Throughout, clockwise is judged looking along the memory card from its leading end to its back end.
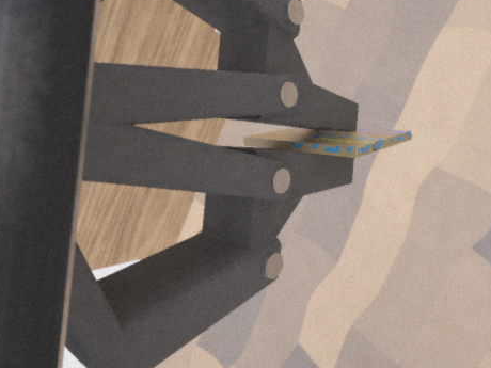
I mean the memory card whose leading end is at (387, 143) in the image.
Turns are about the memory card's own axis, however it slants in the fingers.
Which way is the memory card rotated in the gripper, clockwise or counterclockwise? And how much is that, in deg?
11° counterclockwise

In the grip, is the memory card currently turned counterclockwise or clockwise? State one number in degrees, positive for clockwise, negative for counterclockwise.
-11
